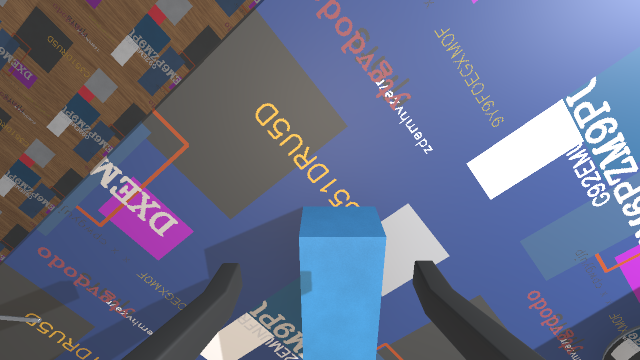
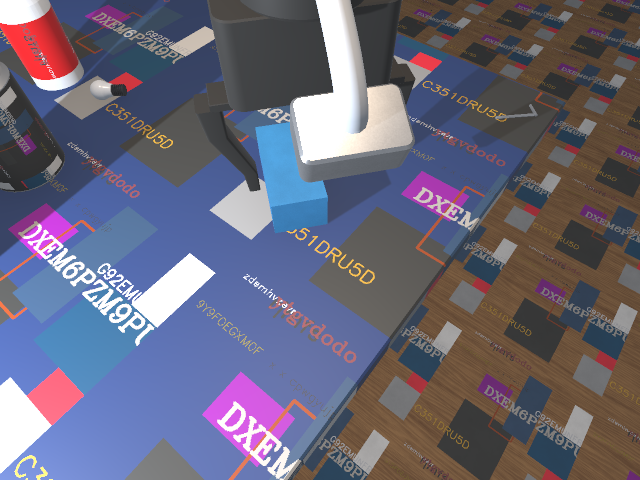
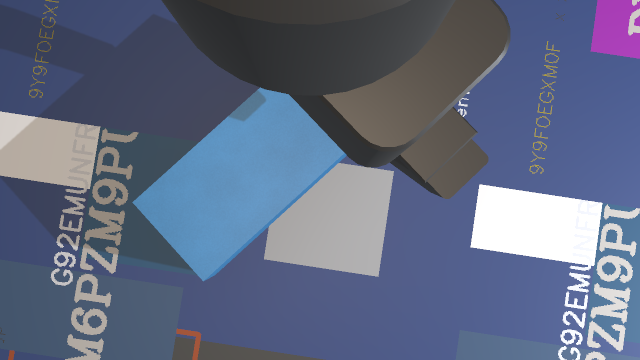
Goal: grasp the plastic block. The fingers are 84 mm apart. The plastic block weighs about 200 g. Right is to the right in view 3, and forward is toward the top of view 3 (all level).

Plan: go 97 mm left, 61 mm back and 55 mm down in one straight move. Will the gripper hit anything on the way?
Yes
